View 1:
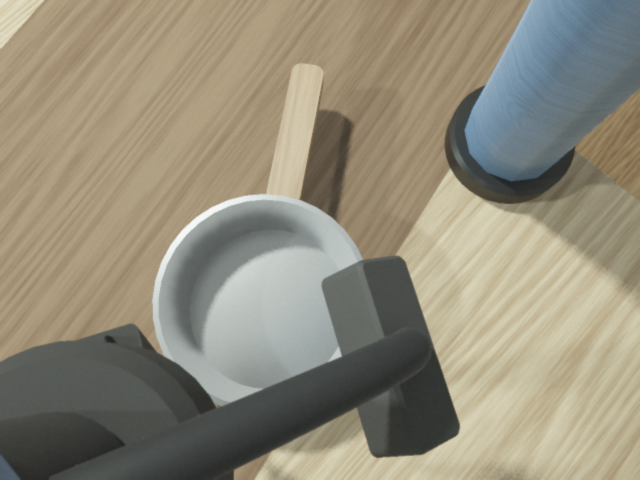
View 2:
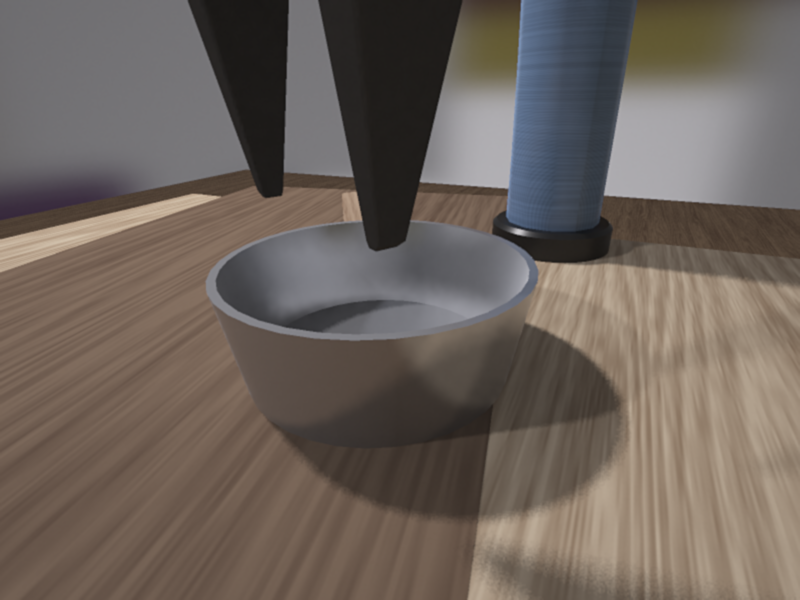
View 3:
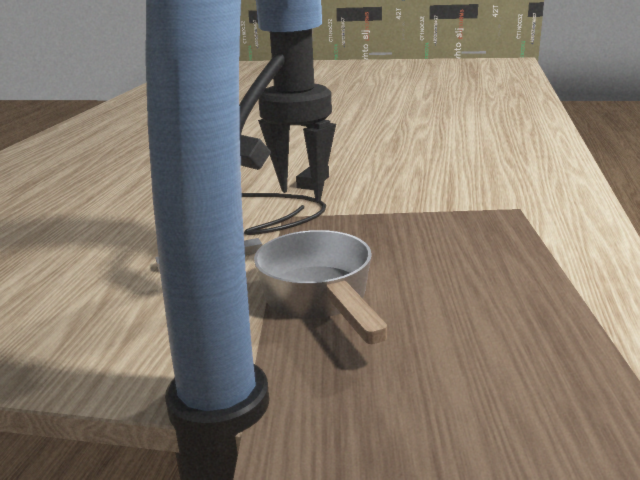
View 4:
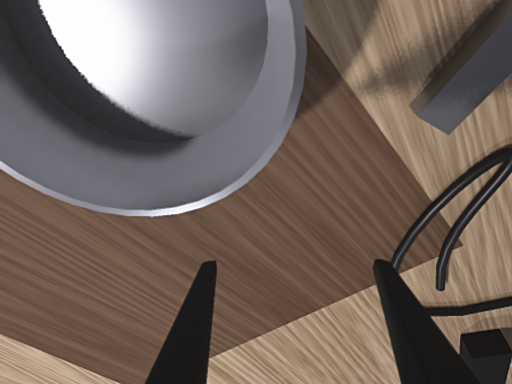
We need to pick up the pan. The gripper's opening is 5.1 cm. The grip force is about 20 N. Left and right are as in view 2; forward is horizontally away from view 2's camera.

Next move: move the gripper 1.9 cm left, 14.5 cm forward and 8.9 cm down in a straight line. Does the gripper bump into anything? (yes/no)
yes
